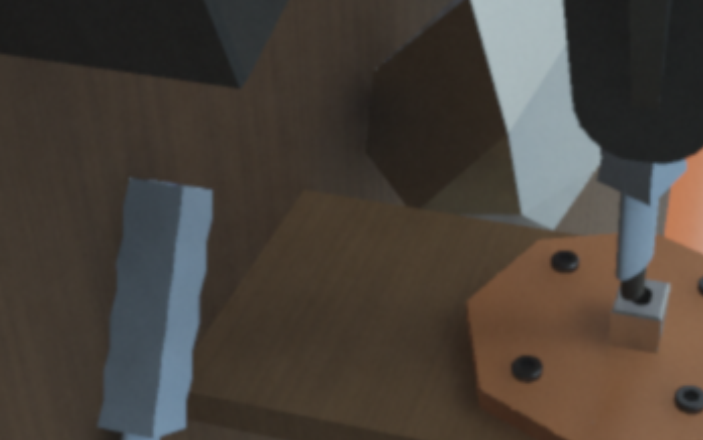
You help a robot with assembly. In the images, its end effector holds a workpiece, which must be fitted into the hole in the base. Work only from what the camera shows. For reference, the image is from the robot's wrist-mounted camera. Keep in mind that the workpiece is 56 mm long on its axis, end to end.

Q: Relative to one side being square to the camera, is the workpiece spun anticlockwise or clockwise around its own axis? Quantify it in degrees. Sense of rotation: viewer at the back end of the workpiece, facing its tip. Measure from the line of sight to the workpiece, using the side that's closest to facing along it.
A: Clockwise, 31°
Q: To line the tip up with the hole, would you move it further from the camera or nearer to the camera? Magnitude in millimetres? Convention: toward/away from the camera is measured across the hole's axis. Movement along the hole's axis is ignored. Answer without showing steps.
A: Further, 2.2 mm
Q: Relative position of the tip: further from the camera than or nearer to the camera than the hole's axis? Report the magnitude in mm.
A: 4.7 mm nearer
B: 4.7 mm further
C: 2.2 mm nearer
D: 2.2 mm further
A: C
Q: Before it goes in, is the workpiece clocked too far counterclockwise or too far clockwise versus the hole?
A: clockwise
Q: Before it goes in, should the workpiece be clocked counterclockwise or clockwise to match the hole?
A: counterclockwise
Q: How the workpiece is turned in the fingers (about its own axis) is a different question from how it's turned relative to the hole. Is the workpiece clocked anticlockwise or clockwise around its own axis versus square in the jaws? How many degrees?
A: Clockwise, 24°
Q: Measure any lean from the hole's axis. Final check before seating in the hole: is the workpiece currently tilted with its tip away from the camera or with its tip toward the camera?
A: It is tilted with its tip 6° away from the camera.
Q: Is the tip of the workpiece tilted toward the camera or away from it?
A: away
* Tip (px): (632, 292)
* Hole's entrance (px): (641, 295)
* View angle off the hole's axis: 48°
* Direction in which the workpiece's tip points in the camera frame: [0.03, 0.65, 0.76]
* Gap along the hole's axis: 2.6 mm
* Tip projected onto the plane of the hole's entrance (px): (630, 305)
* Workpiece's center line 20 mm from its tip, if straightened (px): (643, 179)
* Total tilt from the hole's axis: 6°
